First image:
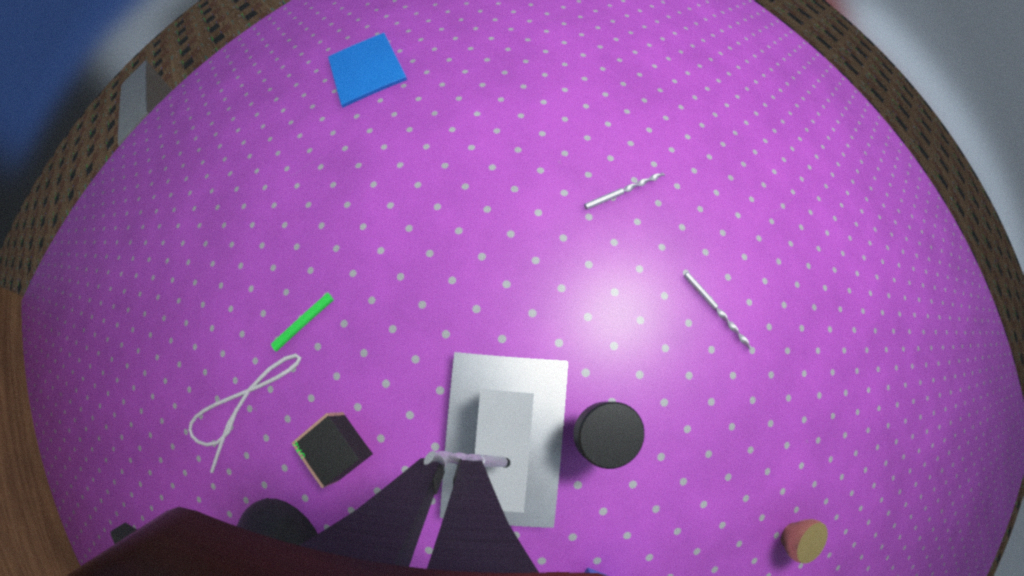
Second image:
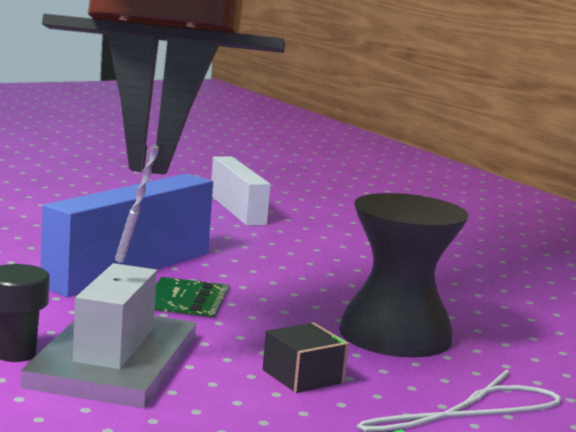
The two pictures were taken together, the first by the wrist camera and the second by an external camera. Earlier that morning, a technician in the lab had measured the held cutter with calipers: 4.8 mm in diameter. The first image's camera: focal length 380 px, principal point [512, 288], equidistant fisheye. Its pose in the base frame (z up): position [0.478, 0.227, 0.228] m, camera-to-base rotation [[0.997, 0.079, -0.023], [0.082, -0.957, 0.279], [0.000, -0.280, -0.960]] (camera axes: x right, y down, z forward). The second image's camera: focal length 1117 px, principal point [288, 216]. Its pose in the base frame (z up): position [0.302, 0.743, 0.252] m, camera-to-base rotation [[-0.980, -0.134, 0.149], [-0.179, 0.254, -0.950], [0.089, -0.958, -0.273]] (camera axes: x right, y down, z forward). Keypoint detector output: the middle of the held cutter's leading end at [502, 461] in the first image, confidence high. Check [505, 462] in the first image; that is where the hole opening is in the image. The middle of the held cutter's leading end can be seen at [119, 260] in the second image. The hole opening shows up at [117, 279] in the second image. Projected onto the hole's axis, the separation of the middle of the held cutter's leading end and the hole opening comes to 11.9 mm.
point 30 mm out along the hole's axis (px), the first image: [503, 475]
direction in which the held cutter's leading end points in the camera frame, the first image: [0.26, 0.43, 0.86]
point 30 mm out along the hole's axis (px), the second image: [120, 226]
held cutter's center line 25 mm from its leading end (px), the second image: [131, 221]
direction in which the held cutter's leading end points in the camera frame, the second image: [-0.33, 0.83, 0.44]
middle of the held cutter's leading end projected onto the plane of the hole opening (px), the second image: [118, 281]
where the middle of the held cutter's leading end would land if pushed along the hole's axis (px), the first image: [503, 457]

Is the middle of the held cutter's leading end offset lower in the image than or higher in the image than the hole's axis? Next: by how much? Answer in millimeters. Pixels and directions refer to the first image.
higher, 2.6 mm

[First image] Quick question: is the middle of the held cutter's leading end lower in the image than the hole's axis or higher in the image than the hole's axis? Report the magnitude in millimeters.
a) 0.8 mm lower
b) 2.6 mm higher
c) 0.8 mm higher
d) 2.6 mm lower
b

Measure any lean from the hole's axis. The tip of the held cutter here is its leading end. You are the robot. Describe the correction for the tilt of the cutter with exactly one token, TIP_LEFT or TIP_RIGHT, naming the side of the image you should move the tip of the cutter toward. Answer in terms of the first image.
TIP_LEFT

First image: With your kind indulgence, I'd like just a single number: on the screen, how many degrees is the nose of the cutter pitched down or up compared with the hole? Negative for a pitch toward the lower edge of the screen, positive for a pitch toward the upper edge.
-10°

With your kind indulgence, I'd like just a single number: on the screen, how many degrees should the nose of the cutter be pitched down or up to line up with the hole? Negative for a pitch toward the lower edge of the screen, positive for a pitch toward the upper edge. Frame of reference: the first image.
+10°

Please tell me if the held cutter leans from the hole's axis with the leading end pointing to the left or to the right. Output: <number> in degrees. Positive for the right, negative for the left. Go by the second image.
-12

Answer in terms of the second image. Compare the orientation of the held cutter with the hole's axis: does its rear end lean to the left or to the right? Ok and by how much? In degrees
right, 12°

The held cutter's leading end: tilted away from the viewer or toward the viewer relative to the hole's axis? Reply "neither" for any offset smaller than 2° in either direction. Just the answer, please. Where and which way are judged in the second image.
away

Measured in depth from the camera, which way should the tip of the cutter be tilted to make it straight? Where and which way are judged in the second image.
Toward the camera
